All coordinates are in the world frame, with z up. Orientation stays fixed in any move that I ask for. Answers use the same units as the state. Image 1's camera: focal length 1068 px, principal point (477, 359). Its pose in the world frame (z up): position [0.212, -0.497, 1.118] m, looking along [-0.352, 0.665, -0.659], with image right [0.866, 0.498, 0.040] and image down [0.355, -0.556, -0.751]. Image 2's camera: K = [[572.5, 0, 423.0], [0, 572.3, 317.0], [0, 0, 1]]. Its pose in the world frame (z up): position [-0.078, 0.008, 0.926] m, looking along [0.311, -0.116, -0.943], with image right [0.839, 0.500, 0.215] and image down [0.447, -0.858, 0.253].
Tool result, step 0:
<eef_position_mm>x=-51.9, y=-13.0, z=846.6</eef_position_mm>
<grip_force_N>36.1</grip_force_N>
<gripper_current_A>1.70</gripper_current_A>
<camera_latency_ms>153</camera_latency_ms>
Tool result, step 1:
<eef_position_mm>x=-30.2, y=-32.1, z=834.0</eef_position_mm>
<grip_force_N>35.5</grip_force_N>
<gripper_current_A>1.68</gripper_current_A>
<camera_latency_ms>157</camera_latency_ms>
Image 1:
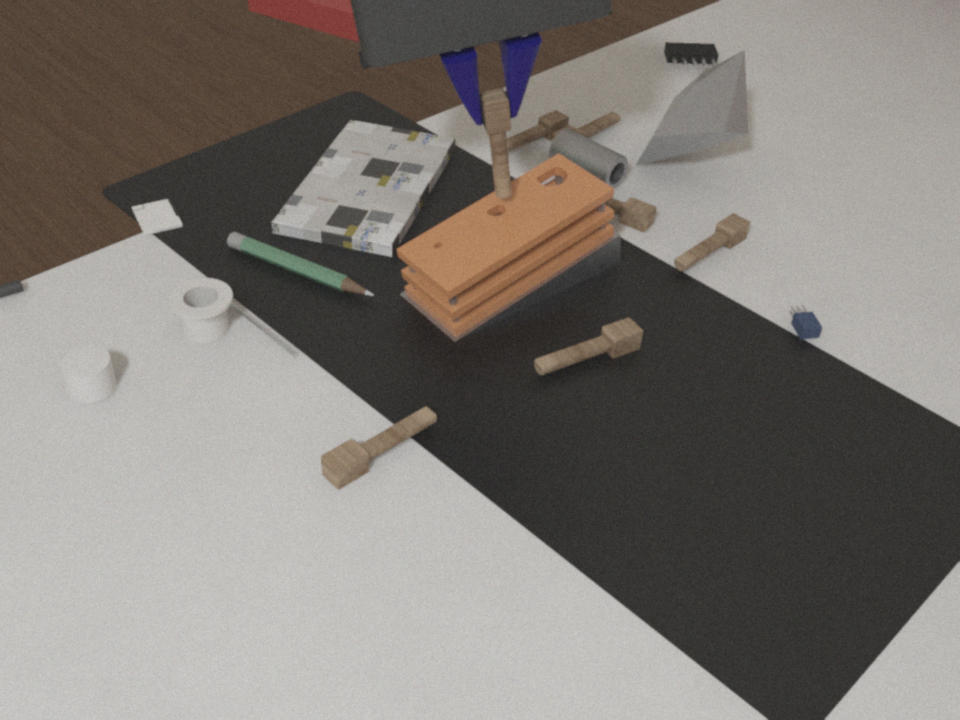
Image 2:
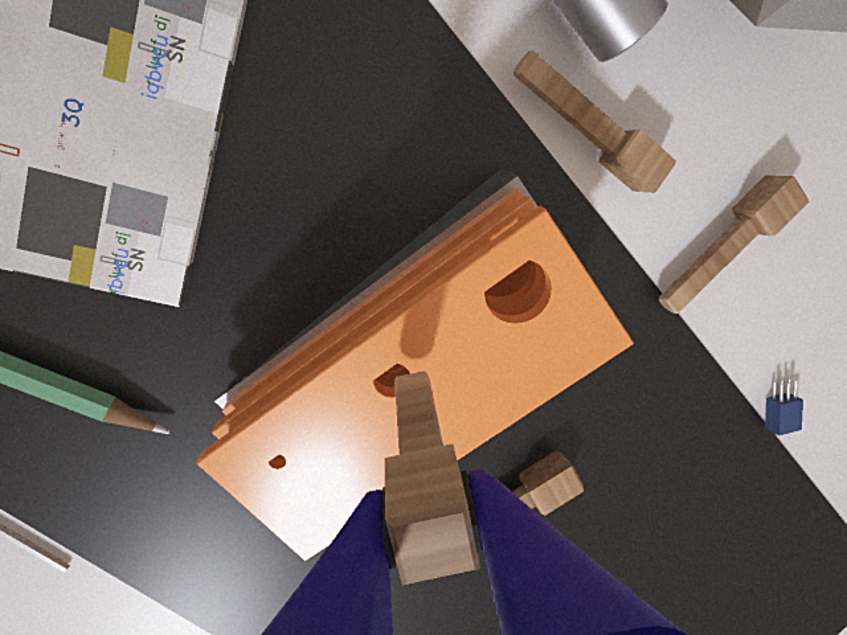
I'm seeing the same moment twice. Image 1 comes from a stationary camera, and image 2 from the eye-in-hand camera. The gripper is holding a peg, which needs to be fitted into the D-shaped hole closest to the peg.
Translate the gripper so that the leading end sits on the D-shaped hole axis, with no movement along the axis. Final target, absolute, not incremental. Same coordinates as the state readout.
x=-32.7, y=-37.7, z=832.9
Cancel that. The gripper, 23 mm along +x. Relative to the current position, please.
x=23.0, y=0.0, z=0.0
